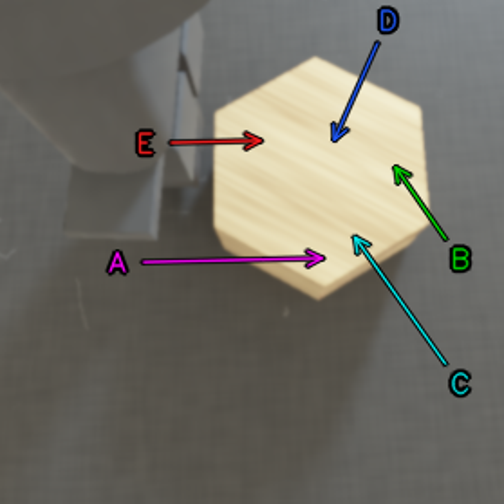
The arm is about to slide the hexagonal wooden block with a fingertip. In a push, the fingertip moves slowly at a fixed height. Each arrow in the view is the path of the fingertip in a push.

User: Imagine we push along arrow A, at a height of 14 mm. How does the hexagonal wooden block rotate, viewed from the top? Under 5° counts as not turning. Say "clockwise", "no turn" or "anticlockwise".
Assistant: anticlockwise
